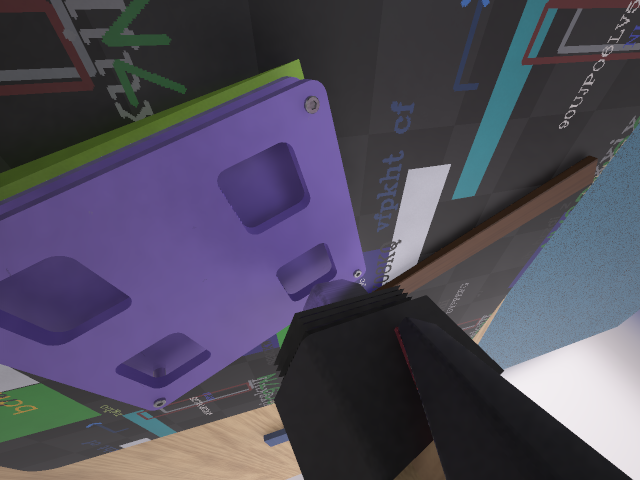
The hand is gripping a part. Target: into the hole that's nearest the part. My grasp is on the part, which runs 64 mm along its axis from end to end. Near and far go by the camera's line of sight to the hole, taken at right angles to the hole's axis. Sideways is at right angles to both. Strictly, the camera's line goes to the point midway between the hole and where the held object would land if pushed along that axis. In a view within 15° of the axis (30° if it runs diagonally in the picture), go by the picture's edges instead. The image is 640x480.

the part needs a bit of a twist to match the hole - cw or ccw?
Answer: ccw

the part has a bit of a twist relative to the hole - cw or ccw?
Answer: cw

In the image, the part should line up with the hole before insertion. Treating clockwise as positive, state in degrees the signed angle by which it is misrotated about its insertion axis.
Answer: +35°

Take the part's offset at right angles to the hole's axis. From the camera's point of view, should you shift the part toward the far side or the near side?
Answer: The near side

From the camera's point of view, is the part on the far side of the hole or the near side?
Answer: The far side

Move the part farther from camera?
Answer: No

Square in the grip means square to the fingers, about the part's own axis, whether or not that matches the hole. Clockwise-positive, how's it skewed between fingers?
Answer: -4°

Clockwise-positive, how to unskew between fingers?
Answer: +4°

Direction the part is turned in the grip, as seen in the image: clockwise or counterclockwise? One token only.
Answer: counterclockwise

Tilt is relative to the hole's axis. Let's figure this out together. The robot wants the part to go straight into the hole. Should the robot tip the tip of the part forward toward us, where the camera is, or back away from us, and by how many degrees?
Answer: Back away from us, 7 degrees.

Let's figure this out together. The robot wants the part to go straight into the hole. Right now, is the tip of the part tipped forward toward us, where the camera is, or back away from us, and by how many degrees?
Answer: Forward toward us, 7 degrees.
